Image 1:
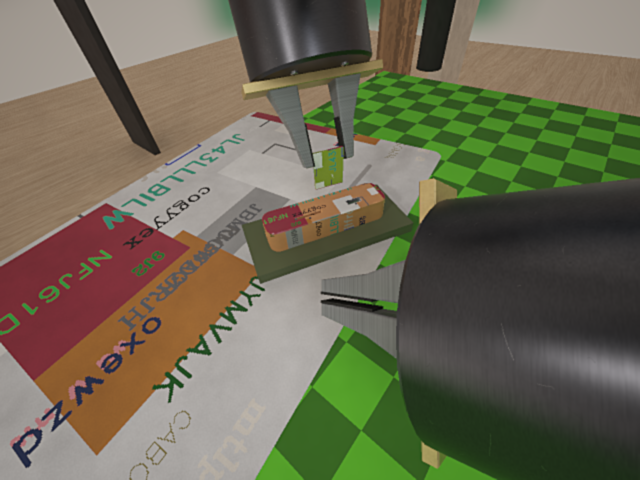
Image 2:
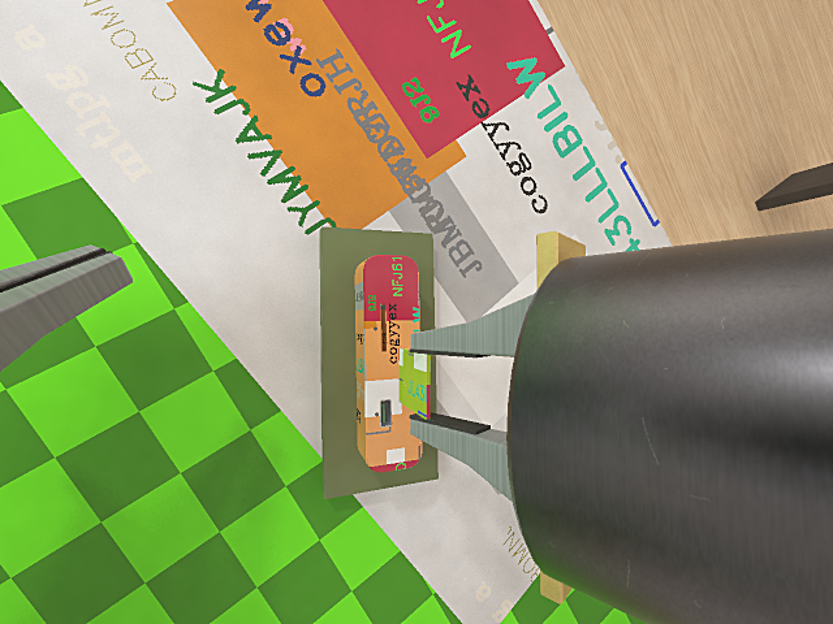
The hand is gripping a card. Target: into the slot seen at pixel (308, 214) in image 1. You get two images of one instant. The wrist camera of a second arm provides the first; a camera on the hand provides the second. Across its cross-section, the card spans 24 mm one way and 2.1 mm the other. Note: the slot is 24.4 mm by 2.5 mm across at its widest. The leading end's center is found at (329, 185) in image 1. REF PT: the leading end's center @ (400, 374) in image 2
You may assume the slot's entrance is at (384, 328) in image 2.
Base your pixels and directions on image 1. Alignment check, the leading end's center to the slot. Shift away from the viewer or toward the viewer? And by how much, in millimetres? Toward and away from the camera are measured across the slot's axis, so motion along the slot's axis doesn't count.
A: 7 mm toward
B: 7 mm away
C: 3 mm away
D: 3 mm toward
A
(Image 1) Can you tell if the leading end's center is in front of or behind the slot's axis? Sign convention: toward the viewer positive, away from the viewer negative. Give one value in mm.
-7
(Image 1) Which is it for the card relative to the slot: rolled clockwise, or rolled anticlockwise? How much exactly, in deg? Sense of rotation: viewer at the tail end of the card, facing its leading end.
Clockwise, 1.5 degrees
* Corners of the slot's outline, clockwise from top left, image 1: (294, 218), (320, 209), (321, 211), (295, 219)
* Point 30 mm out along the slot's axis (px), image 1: (305, 186)
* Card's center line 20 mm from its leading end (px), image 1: (328, 164)
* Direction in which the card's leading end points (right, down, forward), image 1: [0.05, 0.69, 0.72]
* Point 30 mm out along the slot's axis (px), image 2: (403, 329)
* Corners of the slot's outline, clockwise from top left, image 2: (381, 304), (386, 304), (387, 351), (382, 352)
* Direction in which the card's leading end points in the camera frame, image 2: [-0.33, 0.04, 0.94]
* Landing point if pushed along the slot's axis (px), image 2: (386, 368)
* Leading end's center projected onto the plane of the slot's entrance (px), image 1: (329, 207)
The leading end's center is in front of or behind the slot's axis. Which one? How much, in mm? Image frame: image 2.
Behind, 6 mm
